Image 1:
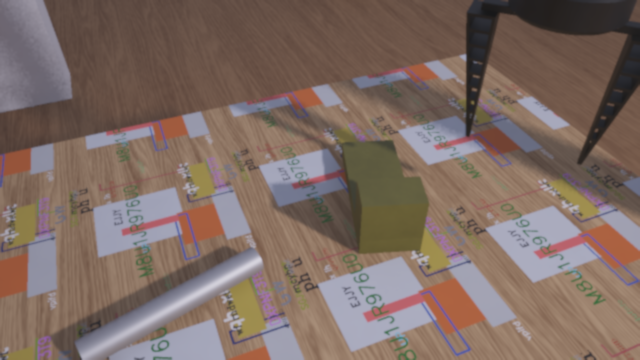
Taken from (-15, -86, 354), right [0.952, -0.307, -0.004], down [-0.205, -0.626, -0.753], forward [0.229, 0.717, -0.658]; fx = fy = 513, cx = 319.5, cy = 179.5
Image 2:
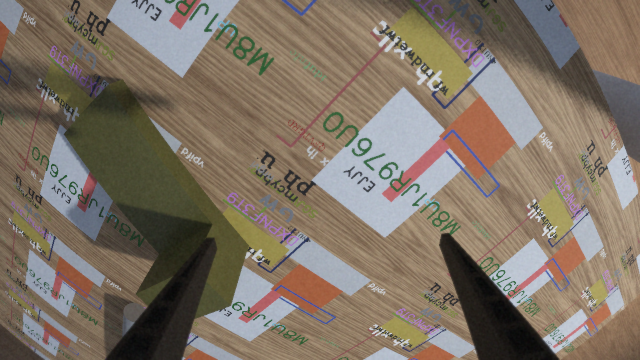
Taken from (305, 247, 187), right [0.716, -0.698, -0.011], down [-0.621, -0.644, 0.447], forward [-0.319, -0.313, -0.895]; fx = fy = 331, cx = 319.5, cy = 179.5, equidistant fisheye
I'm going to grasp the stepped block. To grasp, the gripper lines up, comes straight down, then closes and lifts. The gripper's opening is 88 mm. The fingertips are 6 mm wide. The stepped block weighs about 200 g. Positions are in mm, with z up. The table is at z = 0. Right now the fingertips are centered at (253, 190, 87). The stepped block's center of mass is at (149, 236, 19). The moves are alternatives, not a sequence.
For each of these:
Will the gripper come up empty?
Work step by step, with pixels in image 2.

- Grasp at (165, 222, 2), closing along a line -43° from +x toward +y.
Open fingertips: (147, 209) and (263, 209)
Their height above the table: 2 mm
Way in: a finger hits the stepped block at (136, 223).
Answer: Yes.

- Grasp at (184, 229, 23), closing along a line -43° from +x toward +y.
Open fingertips: (139, 201) and (271, 201)
Their height above the table: 23 mm
Way in: clear.
Between the pads: nothing. They close 5 mm short of it.
Answer: Yes.
